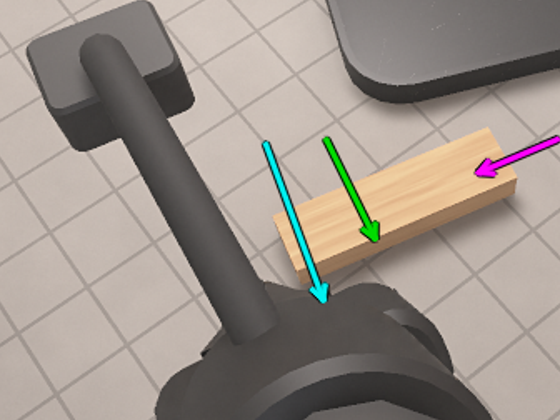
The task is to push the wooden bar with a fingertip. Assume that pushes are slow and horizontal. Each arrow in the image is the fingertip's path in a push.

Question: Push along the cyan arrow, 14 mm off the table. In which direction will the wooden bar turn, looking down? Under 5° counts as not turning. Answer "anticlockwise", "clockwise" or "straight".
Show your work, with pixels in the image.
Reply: The push goes from (265, 143) to (323, 299).
In the image, it goes mostly down.
The center of mass is at (396, 204).
The push's line passes left of the center of mass.
Pushing down, left of the center of mass, turns it counterclockwise.
Answer: anticlockwise
